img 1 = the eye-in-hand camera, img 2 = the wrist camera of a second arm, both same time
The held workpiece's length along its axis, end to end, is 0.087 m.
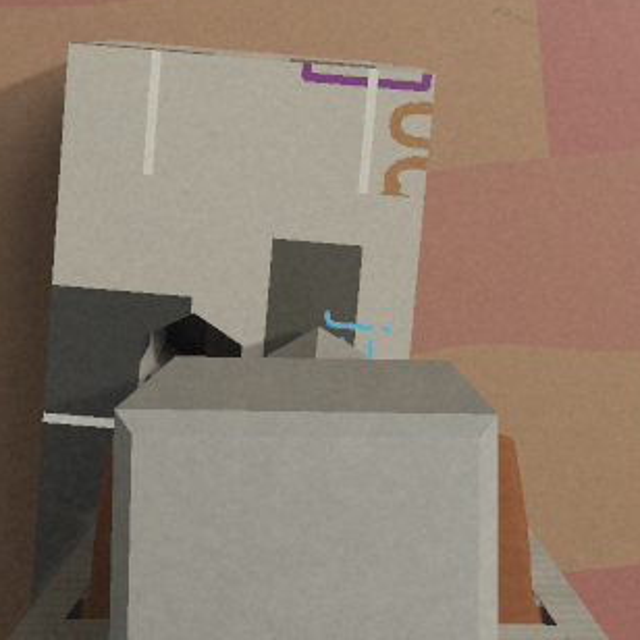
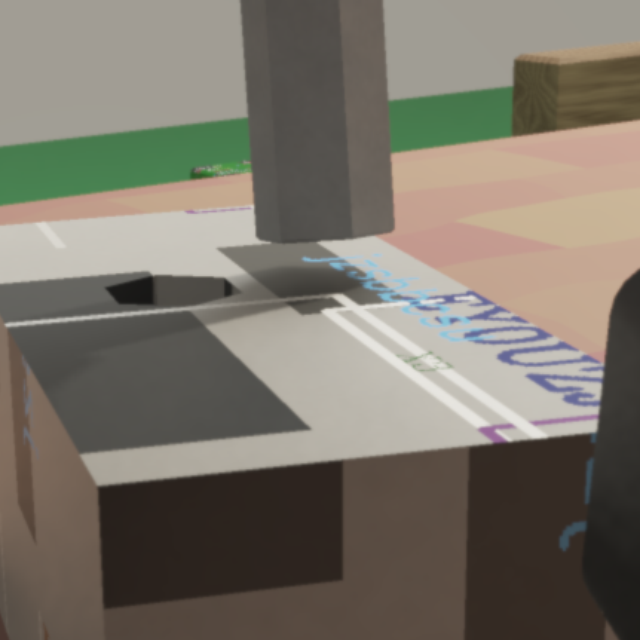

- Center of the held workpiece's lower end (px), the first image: (318, 384)
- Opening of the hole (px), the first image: (189, 369)
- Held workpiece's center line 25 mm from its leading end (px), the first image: (315, 417)
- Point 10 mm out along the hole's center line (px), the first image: (179, 393)
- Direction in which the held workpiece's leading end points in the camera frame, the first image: [0.01, 0.06, 1.00]
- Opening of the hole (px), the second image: (172, 290)
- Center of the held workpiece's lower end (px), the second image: (324, 237)
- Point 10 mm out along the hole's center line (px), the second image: (169, 181)
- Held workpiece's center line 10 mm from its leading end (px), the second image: (318, 128)
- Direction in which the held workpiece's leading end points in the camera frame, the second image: [0.08, 0.98, 0.16]
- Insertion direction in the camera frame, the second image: [0.04, 0.95, 0.30]
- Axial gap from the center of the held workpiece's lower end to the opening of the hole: 3.6 mm
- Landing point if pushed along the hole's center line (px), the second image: (325, 275)
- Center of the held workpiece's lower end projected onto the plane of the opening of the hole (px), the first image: (318, 375)
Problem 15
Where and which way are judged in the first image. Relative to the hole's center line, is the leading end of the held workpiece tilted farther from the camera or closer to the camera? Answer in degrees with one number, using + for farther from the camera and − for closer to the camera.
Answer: 8
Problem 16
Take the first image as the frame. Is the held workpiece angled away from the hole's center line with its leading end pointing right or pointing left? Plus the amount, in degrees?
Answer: 2° right
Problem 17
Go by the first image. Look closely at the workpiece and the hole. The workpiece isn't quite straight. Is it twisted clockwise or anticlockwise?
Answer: anticlockwise
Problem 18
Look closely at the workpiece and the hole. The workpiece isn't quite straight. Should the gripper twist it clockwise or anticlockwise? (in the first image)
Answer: clockwise
